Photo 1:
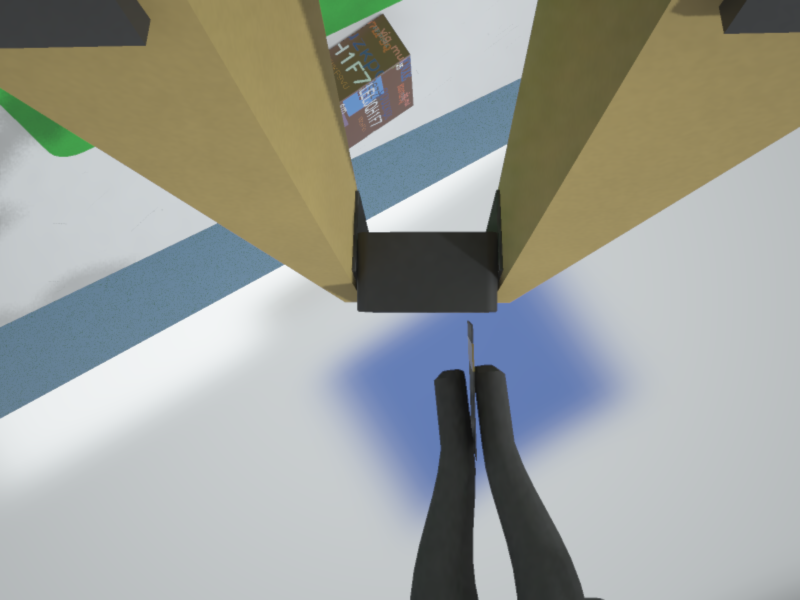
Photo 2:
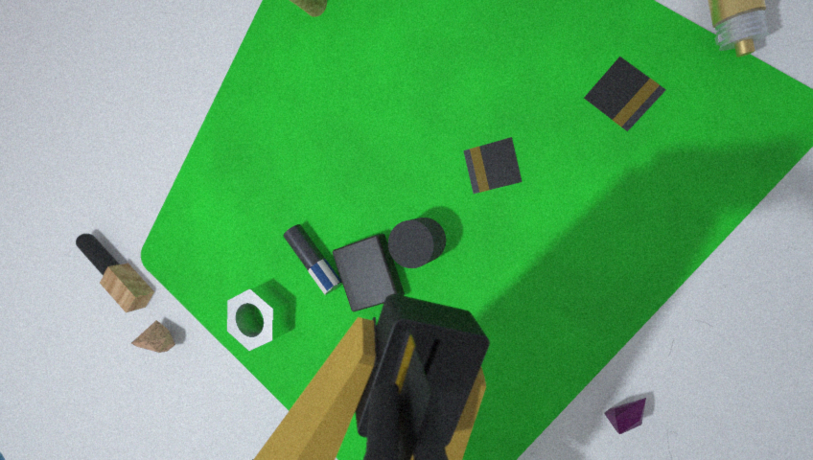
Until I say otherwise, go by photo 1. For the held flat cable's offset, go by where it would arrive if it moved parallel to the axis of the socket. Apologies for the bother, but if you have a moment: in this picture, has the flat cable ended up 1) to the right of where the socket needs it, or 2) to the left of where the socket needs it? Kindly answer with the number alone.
1

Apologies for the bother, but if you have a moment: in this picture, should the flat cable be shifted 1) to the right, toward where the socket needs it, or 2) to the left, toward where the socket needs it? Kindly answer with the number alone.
2

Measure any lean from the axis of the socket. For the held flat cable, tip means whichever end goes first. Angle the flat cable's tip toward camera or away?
away

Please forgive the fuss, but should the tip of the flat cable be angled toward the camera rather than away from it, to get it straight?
No

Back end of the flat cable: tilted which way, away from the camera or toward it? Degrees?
Away from the camera, 2°

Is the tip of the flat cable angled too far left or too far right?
Too far left

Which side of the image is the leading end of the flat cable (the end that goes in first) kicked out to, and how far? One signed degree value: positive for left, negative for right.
2°

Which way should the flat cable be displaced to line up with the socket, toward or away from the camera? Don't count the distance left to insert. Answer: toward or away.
toward
